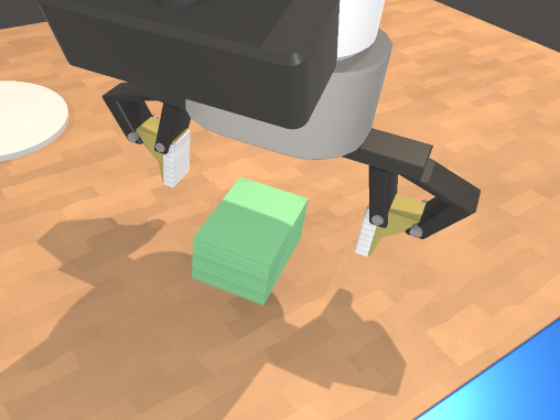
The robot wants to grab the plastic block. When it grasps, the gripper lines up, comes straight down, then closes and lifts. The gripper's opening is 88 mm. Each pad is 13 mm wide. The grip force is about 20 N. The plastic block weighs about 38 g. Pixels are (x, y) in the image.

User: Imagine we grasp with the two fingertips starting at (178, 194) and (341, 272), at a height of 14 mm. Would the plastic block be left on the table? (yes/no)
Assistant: no
